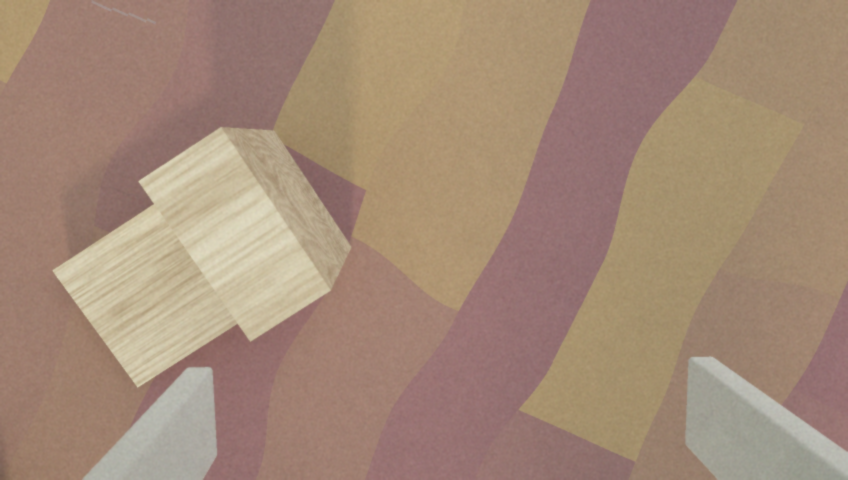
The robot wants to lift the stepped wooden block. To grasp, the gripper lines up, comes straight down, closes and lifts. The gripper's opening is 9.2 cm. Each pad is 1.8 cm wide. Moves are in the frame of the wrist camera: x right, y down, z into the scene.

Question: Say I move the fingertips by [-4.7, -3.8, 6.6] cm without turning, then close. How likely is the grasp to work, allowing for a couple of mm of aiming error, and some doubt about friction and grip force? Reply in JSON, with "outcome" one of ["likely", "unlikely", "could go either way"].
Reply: {"outcome": "likely"}
